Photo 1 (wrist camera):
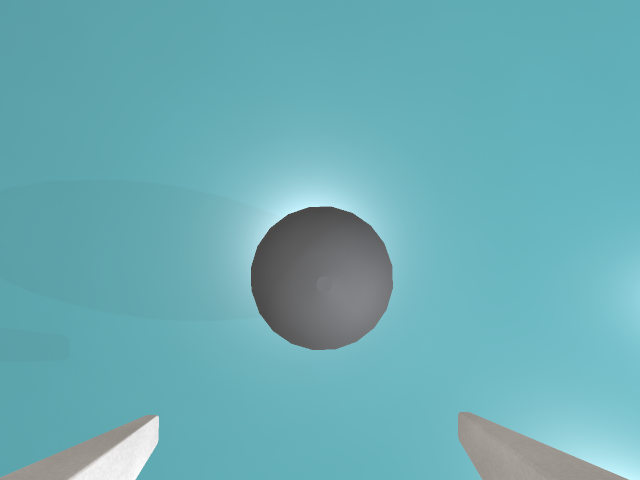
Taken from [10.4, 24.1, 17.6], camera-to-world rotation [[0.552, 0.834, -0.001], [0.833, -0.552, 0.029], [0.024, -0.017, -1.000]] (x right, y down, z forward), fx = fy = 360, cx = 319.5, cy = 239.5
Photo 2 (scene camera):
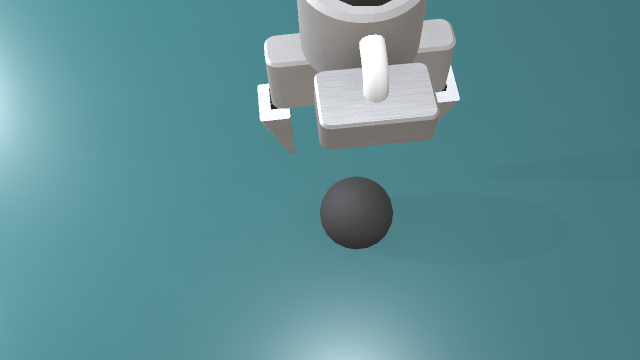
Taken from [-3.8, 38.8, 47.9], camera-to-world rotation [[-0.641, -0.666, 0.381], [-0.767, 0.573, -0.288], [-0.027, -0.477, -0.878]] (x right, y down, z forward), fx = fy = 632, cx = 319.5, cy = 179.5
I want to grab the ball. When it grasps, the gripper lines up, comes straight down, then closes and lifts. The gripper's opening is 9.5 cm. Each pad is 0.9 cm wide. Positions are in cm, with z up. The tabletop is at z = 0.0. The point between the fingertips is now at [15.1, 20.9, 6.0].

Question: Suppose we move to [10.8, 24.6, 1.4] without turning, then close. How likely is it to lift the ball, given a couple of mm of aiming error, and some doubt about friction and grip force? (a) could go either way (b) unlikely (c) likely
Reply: c

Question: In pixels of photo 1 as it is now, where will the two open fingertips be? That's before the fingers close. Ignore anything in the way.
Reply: [219, 247] and [431, 247]

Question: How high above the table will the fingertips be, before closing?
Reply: 1.4 cm

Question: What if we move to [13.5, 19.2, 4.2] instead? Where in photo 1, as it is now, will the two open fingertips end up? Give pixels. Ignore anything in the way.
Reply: [117, 391] and [377, 390]

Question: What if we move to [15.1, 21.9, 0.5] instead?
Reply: [227, 355] and [428, 354]

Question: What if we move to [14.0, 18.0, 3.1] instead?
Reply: [112, 408] and [353, 406]
